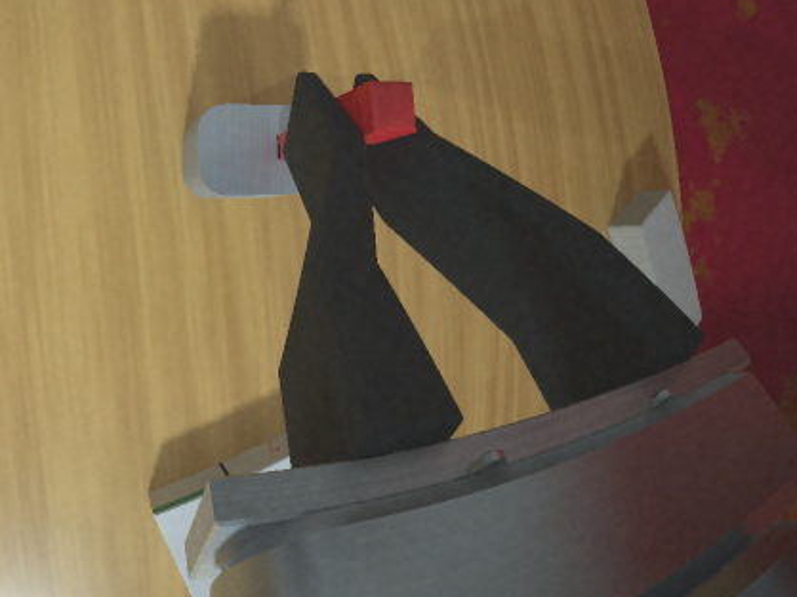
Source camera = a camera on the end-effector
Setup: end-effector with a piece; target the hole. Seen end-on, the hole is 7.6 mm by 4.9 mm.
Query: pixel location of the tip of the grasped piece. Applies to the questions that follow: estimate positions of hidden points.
(286, 146)
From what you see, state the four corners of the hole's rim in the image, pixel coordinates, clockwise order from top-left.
(276, 134), (291, 134), (293, 159), (277, 159)
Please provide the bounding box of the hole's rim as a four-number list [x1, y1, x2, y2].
[276, 134, 293, 159]
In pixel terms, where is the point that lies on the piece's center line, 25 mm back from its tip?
(318, 134)
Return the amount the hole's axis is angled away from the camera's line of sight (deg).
21
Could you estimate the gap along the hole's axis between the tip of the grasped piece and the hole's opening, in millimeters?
1.6
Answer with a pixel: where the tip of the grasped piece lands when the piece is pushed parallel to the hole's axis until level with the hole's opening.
(284, 147)
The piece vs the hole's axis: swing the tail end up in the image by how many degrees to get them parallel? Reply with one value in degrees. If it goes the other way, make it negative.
0
